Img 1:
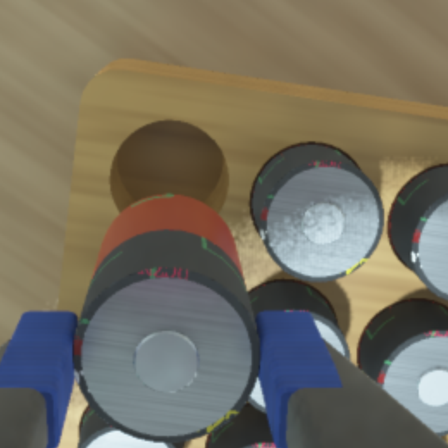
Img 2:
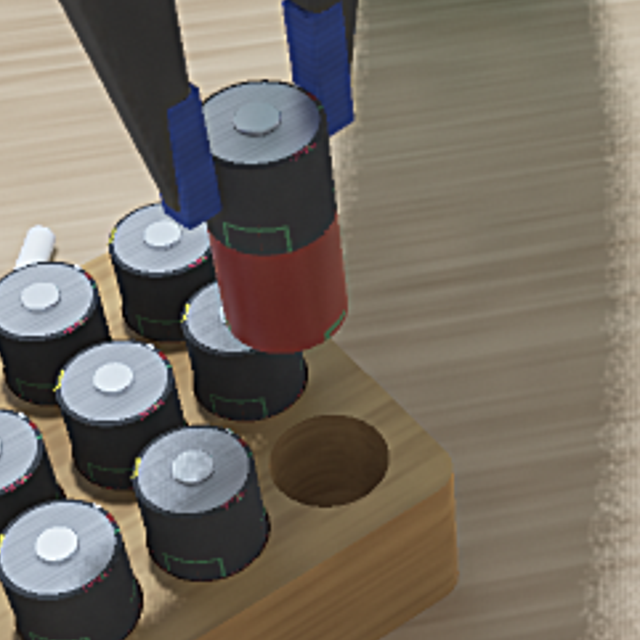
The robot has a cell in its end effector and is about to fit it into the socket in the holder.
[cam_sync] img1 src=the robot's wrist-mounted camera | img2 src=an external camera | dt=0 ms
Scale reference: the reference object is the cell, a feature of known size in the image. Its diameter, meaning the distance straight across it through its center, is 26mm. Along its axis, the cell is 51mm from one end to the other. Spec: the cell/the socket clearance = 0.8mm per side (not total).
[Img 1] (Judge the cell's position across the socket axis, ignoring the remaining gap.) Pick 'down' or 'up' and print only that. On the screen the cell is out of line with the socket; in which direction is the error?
down
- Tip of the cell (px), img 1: (168, 262)
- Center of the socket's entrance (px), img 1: (169, 181)
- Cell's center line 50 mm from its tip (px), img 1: (166, 359)
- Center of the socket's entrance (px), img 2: (329, 460)
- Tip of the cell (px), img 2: (286, 309)
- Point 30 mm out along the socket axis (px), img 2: (316, 371)
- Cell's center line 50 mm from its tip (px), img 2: (257, 122)
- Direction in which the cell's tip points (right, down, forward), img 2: [0.02, 0.62, 0.79]
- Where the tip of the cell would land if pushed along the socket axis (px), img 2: (307, 444)
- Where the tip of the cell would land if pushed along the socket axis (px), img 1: (170, 211)
